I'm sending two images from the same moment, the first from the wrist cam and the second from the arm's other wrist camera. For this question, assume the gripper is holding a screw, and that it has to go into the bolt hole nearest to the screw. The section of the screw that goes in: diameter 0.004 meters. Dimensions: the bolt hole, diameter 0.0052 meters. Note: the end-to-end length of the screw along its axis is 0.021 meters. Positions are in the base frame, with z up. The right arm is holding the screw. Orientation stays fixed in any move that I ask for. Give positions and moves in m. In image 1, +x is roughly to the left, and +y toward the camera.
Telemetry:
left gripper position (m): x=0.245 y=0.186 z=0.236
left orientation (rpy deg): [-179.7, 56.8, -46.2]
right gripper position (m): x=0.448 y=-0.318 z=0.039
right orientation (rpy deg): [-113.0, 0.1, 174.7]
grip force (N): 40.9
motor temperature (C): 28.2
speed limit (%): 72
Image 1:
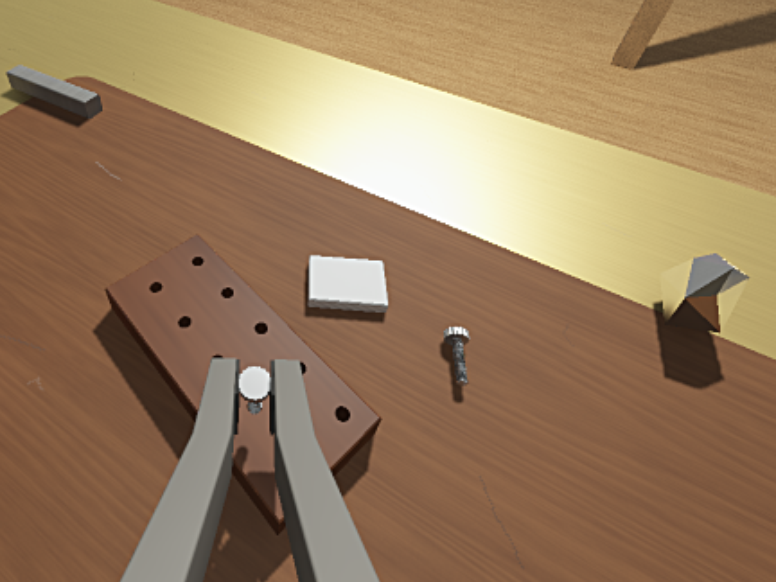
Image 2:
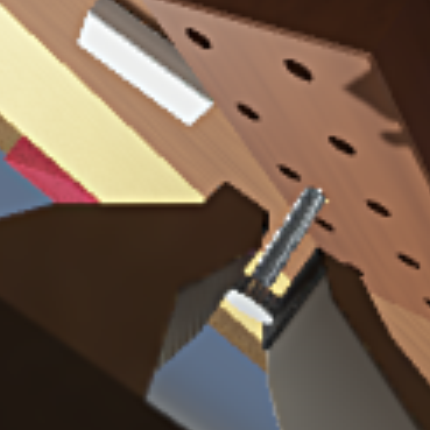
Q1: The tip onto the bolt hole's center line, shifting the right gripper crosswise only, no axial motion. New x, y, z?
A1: x=0.448 y=-0.323 z=0.039

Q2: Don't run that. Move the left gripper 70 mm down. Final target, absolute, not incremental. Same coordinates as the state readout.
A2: x=0.245 y=0.186 z=0.166
